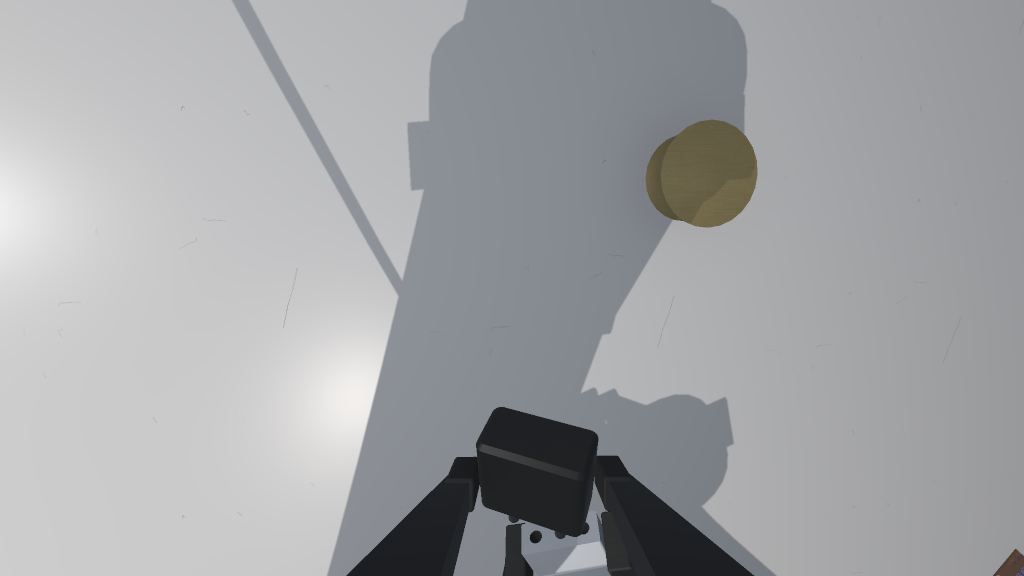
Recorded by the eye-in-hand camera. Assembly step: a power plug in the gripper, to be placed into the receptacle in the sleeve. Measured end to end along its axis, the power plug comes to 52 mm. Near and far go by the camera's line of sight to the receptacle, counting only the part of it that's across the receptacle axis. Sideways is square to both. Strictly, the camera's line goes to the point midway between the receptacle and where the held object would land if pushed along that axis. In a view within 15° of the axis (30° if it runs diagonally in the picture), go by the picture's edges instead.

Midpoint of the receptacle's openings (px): (559, 532)
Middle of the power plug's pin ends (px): (536, 526)
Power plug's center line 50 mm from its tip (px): (537, 441)
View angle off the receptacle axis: 31°
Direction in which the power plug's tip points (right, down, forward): [0.02, 0.84, 0.55]
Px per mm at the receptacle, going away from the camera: 2.5
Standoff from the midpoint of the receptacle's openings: 3.4 mm
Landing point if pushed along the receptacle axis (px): (539, 530)
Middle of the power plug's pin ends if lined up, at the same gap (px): (556, 528)
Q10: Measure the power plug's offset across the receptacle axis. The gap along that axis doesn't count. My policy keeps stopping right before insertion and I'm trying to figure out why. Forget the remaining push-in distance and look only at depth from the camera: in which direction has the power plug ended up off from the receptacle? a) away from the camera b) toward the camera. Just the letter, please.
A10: a
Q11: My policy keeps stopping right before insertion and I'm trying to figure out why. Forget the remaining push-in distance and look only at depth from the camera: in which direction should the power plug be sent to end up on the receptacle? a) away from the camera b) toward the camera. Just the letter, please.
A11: b
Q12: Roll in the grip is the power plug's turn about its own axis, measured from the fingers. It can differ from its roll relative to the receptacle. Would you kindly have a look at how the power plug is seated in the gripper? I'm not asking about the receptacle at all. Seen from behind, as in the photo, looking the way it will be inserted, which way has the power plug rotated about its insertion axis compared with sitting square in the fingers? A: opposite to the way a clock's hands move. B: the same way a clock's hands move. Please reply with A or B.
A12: B
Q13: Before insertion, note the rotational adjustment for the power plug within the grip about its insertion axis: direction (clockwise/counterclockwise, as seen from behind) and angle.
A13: Counterclockwise, 20°
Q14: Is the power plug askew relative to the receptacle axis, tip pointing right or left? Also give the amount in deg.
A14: Left, 17°
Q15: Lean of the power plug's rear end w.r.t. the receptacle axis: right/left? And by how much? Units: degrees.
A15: Right, 17°
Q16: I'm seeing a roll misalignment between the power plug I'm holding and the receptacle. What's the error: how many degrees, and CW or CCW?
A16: 20° CW
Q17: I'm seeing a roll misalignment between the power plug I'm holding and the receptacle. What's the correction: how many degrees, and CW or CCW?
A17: 20° CCW
